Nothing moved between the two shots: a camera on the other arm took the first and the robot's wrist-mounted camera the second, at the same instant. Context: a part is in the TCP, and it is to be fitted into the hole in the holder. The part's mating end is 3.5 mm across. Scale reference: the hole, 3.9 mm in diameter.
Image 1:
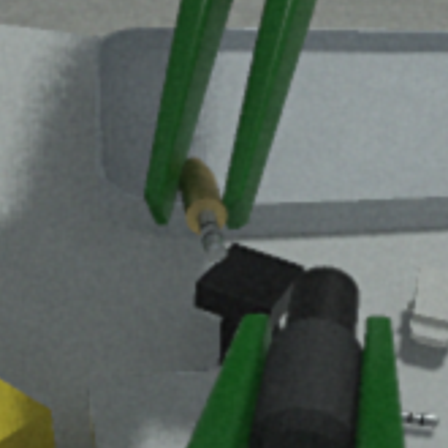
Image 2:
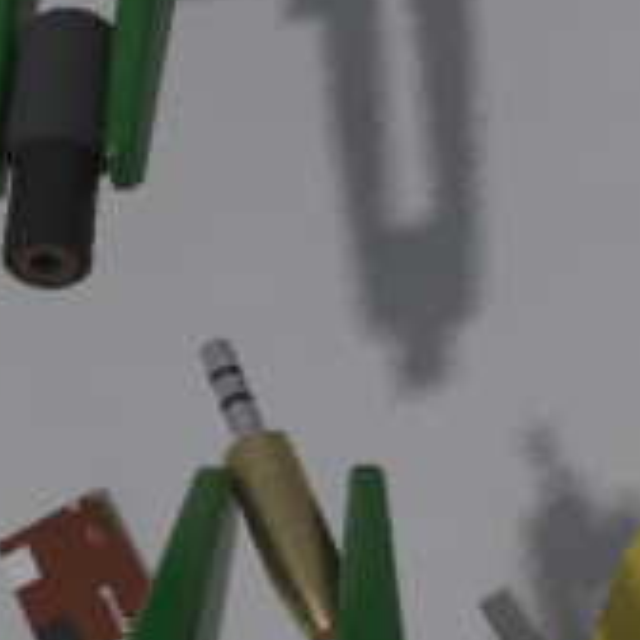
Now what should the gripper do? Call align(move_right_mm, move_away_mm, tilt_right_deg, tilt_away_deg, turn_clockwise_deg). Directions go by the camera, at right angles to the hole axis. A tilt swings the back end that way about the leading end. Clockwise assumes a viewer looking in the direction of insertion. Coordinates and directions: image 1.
align(18.3, -5.7, 17, -5, 0)
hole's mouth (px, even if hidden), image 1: (325, 293)
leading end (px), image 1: (216, 254)
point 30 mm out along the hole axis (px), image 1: (338, 204)
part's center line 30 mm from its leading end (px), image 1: (196, 179)
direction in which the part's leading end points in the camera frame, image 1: [0.29, 0.31, -0.90]
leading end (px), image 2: (213, 344)
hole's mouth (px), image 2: (46, 264)
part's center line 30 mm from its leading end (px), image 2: (312, 585)
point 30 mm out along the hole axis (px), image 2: (26, 500)
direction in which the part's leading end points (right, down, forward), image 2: [-0.39, -0.67, 0.63]
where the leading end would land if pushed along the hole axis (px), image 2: (213, 254)
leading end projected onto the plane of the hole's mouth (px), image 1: (202, 294)
